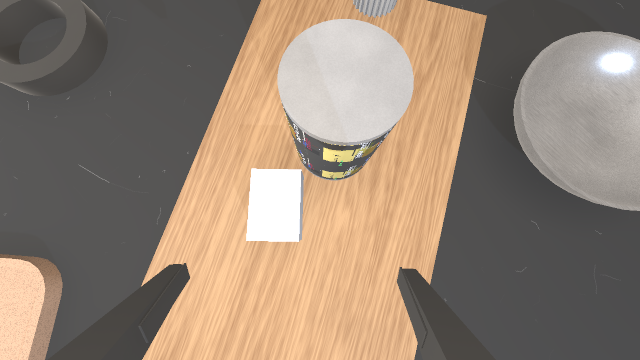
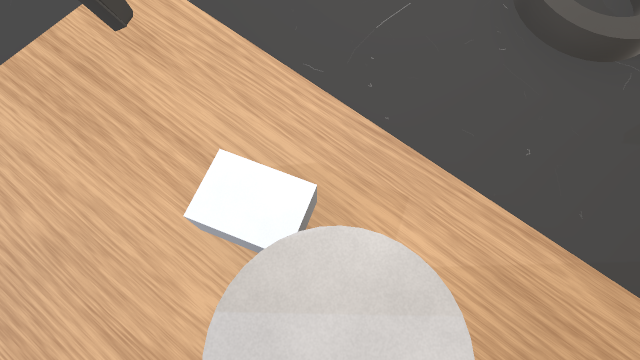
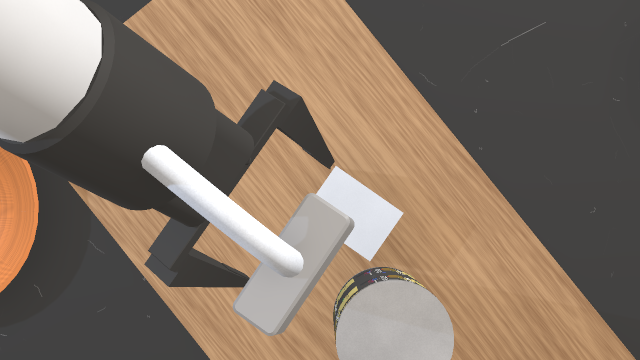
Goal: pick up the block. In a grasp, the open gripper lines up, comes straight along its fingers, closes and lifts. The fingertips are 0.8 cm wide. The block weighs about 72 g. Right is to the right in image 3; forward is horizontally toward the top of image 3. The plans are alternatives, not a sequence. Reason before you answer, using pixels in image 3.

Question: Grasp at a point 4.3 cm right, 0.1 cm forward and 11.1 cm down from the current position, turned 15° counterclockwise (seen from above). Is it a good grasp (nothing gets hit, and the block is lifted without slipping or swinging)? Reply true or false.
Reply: Open fingertips: (333, 268) and (371, 163)
Their height above the table: 1.8 cm
Way in: clear.
The fingers overlap it by 1.9 cm from their tips.
Width at the pads: 4.7 cm
Once gripped, the pads press on it about 15° from head-on.
Weight: about 72 g
Center of mass: (352, 213)
The pads can hold that.
Answer: true

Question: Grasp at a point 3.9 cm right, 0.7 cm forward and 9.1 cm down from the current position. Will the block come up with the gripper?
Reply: Open fingertips: (314, 255) and (379, 161)
Their height above the table: 3.8 cm
Way in: clear.
Between the pads: nothing. They close 0.5 cm short of it.
Answer: No.

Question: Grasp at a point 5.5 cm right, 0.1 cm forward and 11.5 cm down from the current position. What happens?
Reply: Open fingertips: (336, 261) and (399, 171)
Their height above the table: 1.5 cm
Way in: clear.
The fingers overlap it by 2.3 cm from their tips.
Width at the pads: 4.1 cm
Once gripped, the pads press on it head-on.
Weight: about 72 g
Center of mass: (352, 213)
The pads can hold that.
Answer: It's held firmly, and lifts cleanly.

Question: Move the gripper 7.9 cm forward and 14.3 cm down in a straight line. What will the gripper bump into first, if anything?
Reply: Path of the gripper's tip: (287, 221) to (294, 114)
Height above the table: 13.0 cm to -1.4 cm
After 14.6 cm, a finger hits the table at (259, 165).
Answer: The table

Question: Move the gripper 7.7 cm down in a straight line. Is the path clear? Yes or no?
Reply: Path of the gripper's tip: (287, 221) to (291, 218)
Height above the table: 13.0 cm to 5.2 cm
Nothing is in the way.
Answer: Yes
